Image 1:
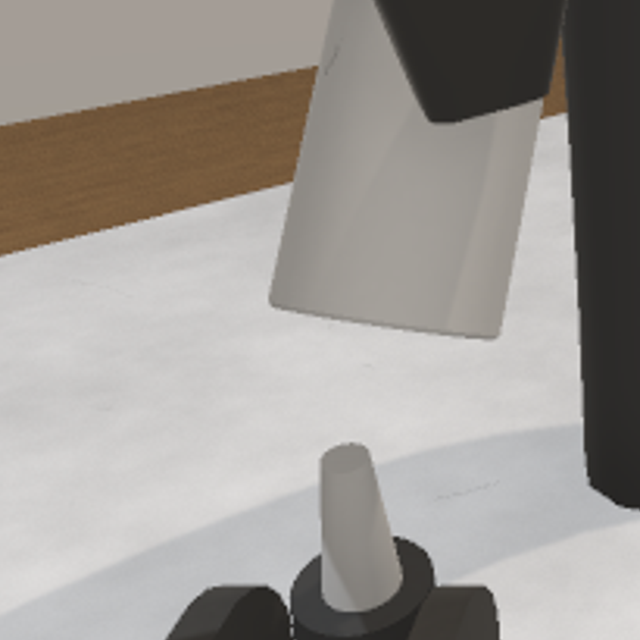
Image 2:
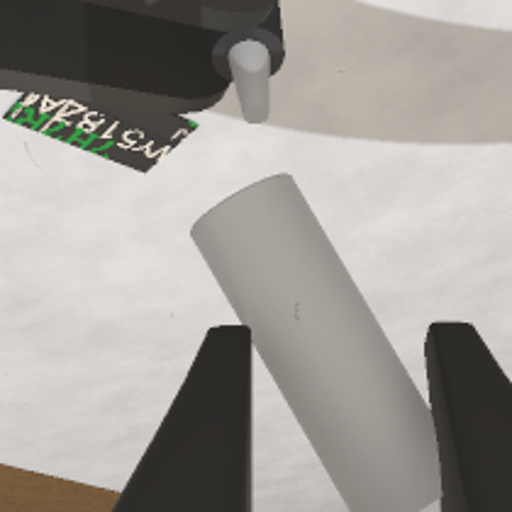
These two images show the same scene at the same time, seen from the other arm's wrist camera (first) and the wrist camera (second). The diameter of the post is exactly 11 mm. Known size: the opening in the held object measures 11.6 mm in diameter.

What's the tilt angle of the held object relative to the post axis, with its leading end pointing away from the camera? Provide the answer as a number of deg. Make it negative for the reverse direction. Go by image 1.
-28.5

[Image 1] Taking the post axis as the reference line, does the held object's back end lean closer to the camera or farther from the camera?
farther

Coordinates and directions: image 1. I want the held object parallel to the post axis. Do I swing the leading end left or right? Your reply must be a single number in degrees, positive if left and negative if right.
-18.7

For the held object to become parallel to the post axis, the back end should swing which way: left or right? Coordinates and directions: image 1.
left

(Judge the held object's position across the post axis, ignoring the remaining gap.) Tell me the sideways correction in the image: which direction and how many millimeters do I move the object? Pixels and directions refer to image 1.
Left, 4 mm

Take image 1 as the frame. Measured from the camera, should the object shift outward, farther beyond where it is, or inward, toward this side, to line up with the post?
Outward

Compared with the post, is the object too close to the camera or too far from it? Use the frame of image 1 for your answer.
Too close

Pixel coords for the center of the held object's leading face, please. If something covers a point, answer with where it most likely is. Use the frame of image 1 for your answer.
[385, 323]

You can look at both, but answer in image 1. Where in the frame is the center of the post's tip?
[344, 458]

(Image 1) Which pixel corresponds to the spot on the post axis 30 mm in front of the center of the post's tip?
[287, 46]

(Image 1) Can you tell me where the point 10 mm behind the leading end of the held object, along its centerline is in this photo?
[416, 169]

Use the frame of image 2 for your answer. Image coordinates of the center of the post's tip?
[256, 115]

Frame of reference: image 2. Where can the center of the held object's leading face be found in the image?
[240, 204]

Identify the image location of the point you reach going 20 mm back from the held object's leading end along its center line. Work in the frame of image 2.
[321, 342]

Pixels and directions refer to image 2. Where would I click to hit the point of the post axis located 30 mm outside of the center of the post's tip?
[282, 316]

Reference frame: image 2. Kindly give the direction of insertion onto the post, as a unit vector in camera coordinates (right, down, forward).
[-0.12, -0.86, 0.50]

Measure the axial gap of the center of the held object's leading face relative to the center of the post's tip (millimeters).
12

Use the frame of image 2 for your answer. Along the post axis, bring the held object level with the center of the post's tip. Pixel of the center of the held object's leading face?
[232, 134]

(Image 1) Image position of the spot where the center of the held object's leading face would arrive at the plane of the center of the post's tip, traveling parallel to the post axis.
[403, 471]

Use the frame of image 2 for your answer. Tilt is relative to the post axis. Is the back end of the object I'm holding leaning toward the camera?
No.

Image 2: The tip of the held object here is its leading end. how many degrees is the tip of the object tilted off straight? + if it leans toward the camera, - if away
+25.0°
